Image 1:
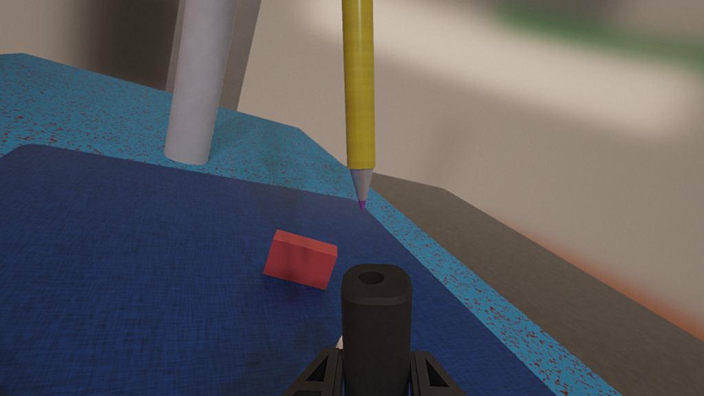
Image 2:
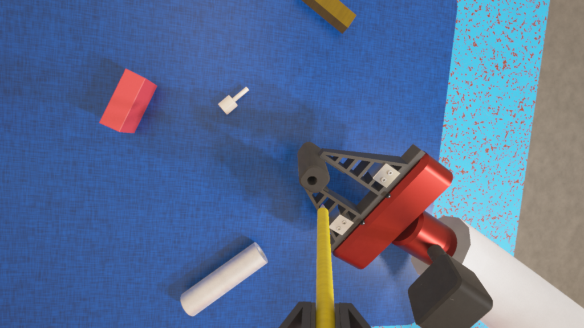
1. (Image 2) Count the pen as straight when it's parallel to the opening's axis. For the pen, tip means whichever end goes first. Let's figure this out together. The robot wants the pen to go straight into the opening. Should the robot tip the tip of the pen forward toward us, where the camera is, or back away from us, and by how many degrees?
Forward toward us, 4 degrees.
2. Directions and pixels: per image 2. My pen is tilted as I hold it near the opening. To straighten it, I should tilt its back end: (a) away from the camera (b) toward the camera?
a
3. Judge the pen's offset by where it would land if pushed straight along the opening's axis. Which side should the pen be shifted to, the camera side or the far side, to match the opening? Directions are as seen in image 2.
The camera side, 7.5 mm.
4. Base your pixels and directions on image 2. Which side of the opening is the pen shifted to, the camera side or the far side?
The far side, 7.5 mm.
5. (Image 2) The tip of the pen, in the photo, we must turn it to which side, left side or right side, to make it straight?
left
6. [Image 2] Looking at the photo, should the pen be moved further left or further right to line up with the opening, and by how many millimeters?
Further left, 4.3 mm
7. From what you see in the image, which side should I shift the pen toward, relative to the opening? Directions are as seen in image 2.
The left
